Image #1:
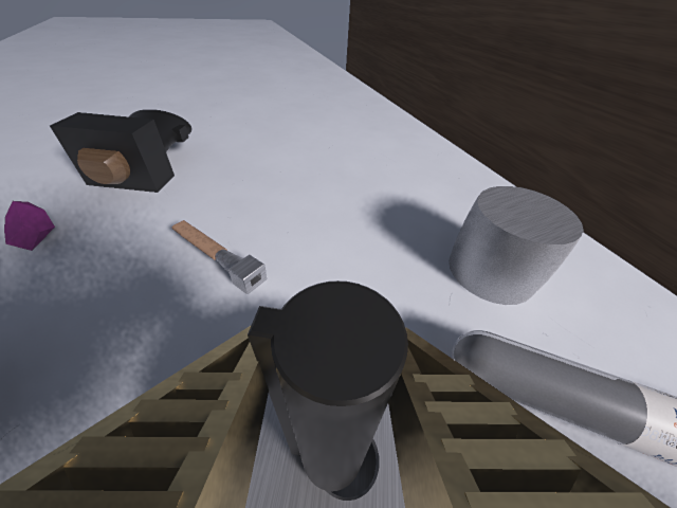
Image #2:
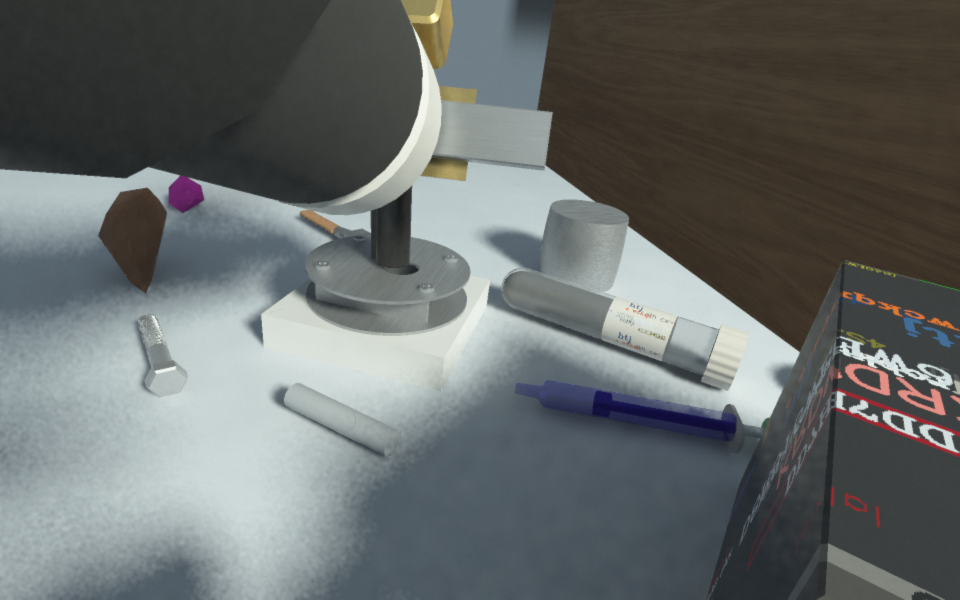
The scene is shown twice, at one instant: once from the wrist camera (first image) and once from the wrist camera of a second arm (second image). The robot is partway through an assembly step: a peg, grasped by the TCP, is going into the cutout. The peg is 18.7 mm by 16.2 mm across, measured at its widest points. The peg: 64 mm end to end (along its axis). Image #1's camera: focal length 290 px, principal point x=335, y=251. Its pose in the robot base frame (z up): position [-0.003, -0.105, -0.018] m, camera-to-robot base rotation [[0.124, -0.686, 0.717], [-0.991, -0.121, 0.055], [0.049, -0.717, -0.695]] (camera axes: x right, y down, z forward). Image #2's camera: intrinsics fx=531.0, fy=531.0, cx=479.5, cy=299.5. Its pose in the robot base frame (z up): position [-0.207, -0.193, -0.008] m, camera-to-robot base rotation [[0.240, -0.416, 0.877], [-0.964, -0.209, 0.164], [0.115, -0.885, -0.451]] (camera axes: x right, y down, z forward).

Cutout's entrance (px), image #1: x=346, y=457
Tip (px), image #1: x=332, y=453
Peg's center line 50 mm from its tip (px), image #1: x=336, y=378
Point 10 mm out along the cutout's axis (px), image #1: x=349, y=448
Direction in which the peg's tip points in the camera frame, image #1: [-0.02, 0.71, 0.70]
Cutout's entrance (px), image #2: x=400, y=267
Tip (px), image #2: x=393, y=261
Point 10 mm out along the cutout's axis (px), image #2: x=401, y=247
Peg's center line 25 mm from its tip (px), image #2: x=393, y=211
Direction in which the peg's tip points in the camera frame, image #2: [-0.09, 0.89, 0.46]
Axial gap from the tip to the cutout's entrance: 1.9 mm
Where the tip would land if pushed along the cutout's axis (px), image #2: x=392, y=265
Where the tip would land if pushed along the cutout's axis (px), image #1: x=331, y=454

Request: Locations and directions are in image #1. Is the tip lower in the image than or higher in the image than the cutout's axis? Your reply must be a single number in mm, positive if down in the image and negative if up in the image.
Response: -0.5

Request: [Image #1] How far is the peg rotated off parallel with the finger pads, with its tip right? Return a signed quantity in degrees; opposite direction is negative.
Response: 0

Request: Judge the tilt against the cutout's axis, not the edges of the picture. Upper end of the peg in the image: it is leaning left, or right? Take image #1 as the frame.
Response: left

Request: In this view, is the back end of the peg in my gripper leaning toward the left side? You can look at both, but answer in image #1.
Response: Yes

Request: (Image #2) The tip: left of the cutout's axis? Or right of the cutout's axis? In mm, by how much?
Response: Left, 3.8 mm
